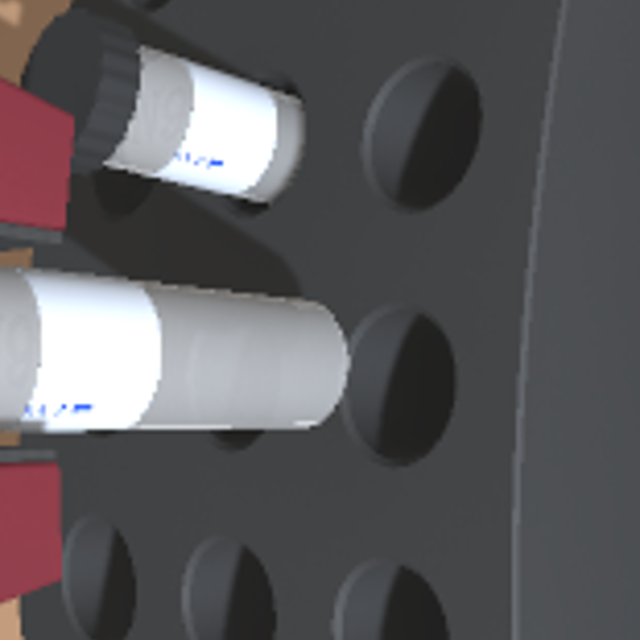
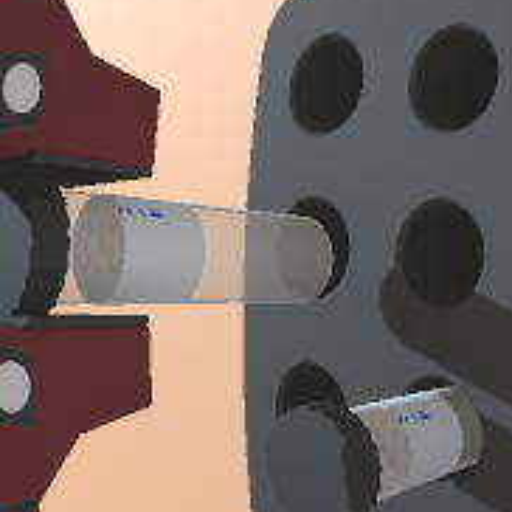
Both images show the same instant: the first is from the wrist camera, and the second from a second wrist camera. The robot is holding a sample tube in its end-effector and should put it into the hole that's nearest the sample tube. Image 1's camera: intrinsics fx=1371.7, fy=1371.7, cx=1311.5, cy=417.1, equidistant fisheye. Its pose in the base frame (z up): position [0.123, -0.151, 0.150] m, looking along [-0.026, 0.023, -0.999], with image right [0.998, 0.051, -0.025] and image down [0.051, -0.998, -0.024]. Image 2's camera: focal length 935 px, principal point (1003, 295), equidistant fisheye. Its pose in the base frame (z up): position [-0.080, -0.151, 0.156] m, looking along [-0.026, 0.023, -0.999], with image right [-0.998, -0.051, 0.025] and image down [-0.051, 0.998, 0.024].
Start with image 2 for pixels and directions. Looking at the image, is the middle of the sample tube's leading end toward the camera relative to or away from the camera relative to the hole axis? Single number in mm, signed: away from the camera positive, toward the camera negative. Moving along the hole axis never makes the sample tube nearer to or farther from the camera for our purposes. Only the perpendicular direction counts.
-6
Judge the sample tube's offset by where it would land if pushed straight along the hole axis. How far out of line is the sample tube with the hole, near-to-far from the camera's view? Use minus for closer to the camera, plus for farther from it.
-6 mm
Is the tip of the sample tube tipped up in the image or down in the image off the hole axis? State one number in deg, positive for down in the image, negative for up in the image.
+1
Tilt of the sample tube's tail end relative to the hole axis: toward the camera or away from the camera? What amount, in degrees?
Away, 1 deg
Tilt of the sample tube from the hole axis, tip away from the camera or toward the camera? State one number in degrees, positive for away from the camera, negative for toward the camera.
-1
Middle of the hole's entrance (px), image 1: (395, 384)
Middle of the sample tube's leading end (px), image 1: (308, 364)
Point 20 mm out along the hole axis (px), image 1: (267, 375)
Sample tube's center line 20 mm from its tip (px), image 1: (172, 357)
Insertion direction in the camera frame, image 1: [0.02, 0.02, 1.00]
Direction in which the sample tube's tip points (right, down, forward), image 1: [0.00, 0.00, 1.00]
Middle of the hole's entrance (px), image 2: (311, 249)
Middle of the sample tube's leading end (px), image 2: (306, 259)
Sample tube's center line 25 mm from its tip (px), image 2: (188, 253)
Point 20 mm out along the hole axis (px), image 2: (228, 247)
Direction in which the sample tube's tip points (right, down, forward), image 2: [0.00, 0.00, 1.00]
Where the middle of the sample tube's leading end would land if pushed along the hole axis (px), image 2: (337, 260)
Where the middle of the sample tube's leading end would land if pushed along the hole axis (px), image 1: (356, 368)
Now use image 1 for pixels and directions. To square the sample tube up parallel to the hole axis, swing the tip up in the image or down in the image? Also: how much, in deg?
Down, 1 deg
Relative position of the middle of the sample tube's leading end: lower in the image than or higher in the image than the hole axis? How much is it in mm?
Higher, 1 mm
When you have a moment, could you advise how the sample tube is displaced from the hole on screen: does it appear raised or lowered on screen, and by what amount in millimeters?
Raised, 1 mm
